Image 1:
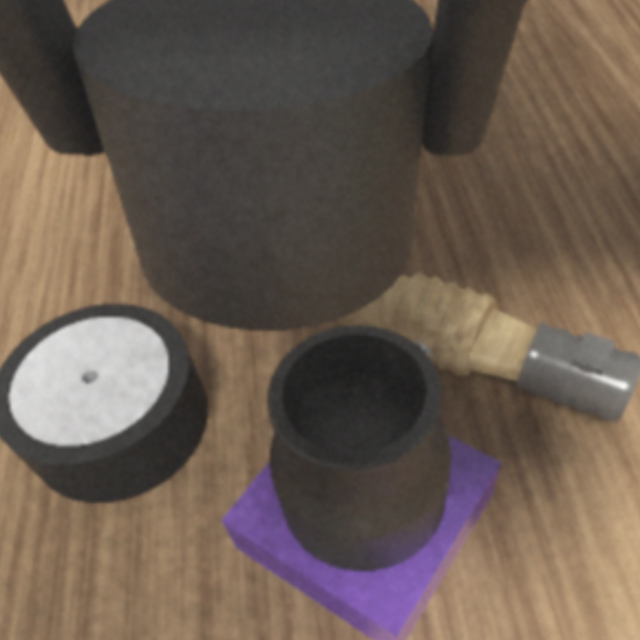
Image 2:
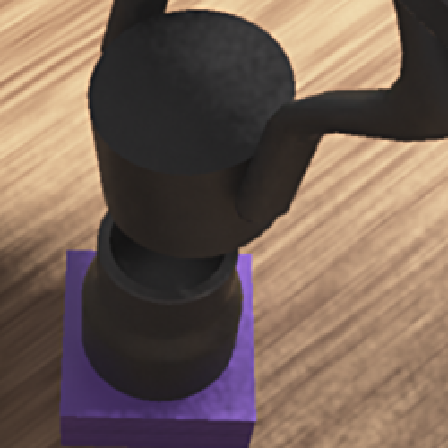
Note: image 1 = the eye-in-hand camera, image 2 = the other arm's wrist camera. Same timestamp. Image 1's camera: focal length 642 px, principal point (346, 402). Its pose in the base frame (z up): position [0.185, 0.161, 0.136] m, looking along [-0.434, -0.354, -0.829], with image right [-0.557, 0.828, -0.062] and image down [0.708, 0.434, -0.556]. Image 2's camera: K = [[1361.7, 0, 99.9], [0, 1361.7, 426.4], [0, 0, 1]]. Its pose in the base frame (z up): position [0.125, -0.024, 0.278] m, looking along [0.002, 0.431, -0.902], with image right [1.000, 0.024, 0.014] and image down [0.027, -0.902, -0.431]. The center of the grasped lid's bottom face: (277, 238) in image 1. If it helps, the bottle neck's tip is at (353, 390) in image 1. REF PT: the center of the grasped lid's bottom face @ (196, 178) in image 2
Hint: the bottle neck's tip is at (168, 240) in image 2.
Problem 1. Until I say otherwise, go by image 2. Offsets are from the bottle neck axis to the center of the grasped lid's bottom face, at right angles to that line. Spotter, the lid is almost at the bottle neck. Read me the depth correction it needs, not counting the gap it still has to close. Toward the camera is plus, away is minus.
-7 mm
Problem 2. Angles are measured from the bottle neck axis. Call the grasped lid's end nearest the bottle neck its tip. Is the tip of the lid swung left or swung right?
It's swung right.
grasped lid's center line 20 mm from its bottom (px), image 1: (260, 68)
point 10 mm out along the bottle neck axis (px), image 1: (350, 351)
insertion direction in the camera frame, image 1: [0.06, 0.56, 0.83]
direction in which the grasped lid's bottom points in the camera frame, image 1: [0.00, 0.64, 0.77]
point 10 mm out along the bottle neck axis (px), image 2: (171, 211)
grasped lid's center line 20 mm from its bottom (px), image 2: (191, 105)
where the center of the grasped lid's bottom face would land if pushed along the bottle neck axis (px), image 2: (184, 272)
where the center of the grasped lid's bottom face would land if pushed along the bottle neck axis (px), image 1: (305, 384)
